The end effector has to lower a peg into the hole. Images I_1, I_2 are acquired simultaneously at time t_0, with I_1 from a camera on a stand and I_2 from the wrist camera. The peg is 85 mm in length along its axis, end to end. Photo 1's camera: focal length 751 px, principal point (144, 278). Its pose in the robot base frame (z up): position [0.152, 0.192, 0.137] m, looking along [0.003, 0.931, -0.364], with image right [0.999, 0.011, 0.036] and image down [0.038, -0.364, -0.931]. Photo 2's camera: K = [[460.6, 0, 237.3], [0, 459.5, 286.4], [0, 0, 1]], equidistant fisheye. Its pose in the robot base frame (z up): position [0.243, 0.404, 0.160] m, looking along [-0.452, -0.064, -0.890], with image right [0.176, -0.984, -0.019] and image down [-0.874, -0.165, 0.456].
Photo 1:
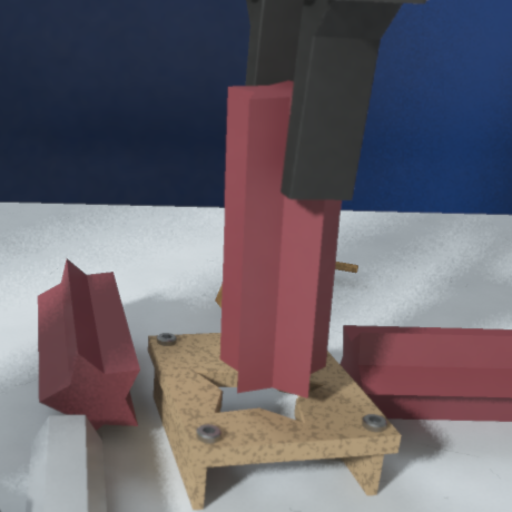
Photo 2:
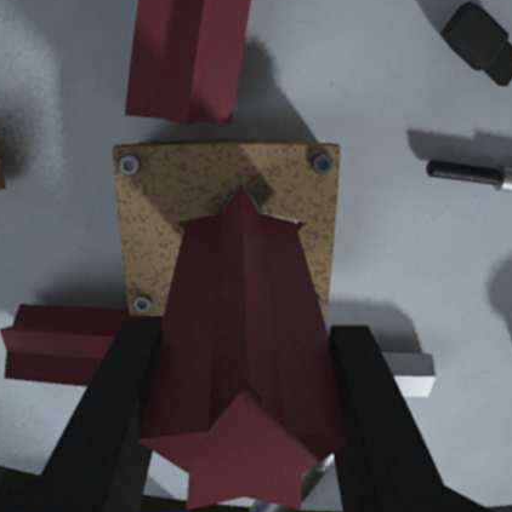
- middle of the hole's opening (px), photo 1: (259, 387)
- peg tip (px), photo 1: (272, 371)
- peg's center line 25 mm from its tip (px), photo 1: (276, 297)
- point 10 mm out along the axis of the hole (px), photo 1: (262, 358)
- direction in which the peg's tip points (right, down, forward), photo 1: [0.01, 0.92, 0.39]
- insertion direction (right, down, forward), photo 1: [-0.04, 0.93, 0.36]
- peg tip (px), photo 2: (240, 236)
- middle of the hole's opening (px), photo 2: (241, 241)
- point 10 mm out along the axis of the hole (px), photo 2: (240, 253)
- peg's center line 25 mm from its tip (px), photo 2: (241, 276)
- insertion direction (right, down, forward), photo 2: [0.02, -0.46, 0.89]
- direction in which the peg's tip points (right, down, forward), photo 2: [0.00, -0.50, 0.86]
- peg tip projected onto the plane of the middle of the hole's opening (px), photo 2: (240, 231)
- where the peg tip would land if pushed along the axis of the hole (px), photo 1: (270, 386)
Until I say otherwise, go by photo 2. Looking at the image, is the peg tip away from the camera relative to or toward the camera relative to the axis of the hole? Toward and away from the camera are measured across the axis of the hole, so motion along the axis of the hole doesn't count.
toward
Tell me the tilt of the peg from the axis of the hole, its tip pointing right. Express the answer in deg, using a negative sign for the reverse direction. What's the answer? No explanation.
-1.5
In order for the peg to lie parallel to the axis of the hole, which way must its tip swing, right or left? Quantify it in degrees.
1.5° right
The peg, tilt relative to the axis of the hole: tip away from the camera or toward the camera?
toward
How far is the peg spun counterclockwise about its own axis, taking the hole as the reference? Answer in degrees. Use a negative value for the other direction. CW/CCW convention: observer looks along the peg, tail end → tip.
-0.8
